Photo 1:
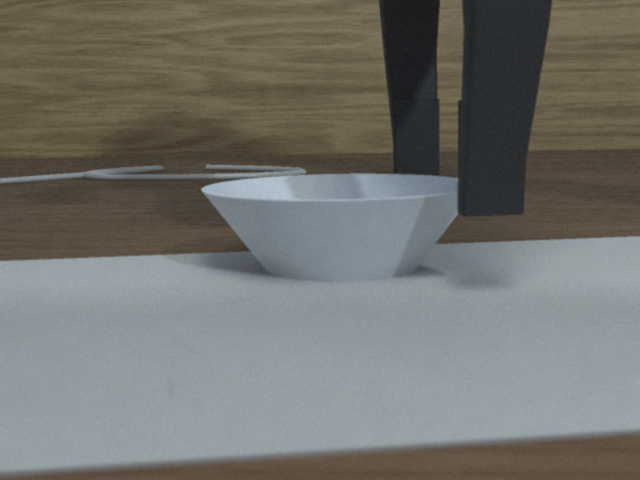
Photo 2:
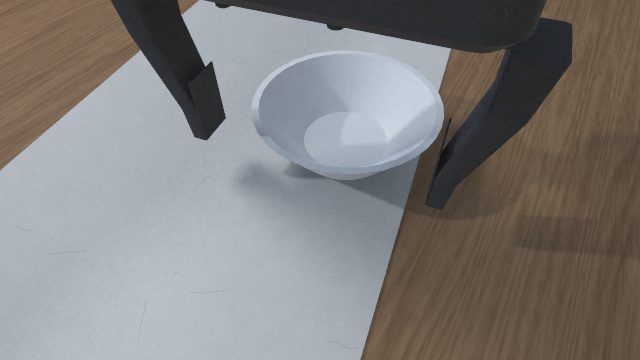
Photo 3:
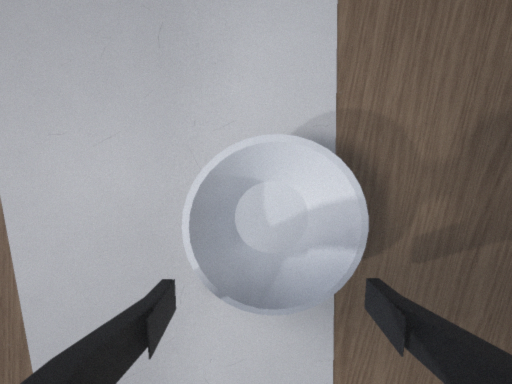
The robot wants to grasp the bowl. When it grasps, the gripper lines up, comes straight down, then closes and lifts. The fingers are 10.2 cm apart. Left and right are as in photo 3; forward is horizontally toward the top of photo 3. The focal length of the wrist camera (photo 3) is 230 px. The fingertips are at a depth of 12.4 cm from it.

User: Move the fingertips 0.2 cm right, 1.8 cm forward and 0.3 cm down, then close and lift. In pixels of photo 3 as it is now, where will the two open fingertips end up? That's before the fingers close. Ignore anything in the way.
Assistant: [180, 259] and [368, 259]

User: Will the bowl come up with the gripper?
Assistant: Yes

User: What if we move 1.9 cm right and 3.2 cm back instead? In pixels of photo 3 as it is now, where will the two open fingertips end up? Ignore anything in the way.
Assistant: [212, 347] and [394, 345]

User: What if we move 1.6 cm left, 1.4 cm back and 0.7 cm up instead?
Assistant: [141, 327] and [339, 325]

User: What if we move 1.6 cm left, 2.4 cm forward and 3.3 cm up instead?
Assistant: [100, 284] and [368, 282]
